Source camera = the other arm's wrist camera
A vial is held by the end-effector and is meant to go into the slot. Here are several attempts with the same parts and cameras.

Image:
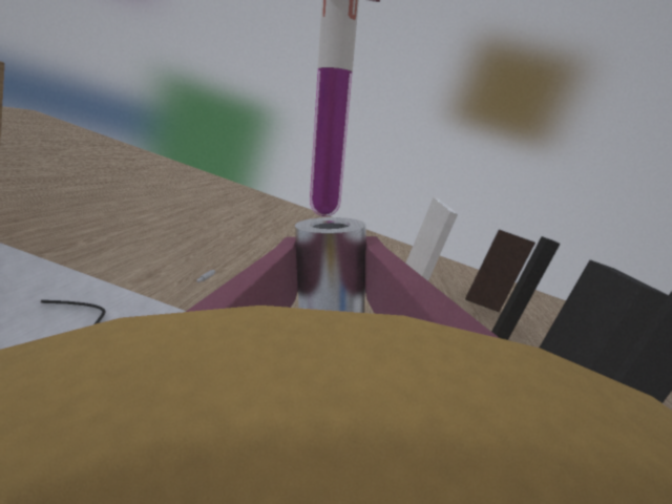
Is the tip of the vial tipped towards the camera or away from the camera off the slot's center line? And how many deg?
1° away
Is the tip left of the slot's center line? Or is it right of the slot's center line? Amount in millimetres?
2.4 mm left

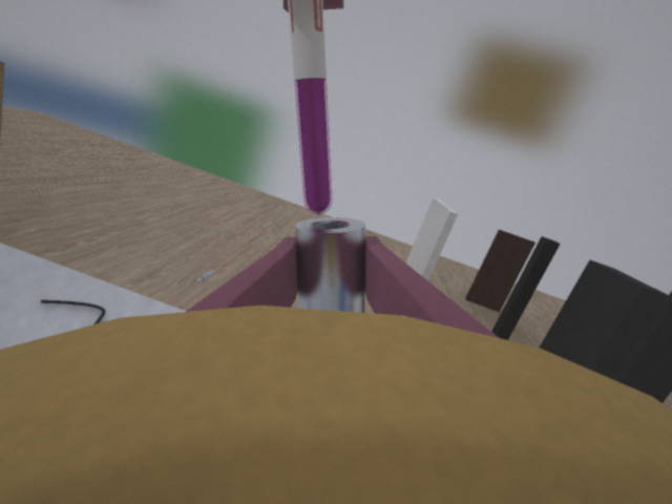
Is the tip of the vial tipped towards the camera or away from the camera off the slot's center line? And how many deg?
2° away
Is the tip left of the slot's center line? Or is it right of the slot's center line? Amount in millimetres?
4.6 mm left
